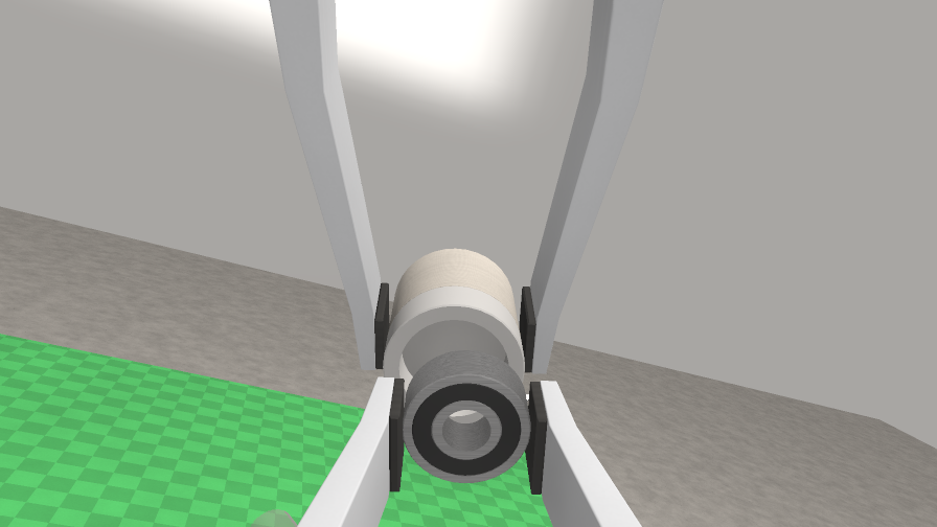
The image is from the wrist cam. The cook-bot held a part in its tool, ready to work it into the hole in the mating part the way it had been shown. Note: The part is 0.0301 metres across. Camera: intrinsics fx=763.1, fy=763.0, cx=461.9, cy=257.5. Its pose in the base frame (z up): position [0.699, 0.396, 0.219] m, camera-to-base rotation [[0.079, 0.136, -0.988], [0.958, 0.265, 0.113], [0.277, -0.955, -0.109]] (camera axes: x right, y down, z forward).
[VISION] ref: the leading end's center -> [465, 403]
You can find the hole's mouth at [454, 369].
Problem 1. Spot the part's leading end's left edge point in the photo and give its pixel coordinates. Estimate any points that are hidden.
[405, 404]
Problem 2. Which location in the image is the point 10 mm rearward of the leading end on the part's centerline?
[466, 426]
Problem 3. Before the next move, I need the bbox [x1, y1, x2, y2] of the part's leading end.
[405, 350, 526, 454]
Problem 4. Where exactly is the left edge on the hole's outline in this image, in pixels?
[399, 370]
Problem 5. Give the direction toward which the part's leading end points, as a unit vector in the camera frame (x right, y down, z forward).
[-0.01, -0.36, 0.93]
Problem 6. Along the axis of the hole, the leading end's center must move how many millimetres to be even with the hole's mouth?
22.8 mm
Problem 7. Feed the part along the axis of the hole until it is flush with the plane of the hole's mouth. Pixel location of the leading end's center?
[464, 359]
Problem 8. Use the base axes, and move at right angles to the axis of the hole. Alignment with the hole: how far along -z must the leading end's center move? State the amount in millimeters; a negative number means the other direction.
+3.8
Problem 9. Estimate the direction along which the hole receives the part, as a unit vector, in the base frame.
[-0.97, 0.00, 0.24]
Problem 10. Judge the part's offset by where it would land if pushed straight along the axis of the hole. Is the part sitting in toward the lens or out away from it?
in
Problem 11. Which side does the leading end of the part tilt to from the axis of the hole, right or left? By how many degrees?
0 degrees
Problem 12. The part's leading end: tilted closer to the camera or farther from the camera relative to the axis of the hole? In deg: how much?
0 degrees
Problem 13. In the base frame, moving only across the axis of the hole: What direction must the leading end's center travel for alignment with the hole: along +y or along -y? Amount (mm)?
-y, 1.9 mm
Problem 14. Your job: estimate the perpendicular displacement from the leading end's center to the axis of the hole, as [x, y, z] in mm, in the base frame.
[-0.9, -1.9, -3.8]
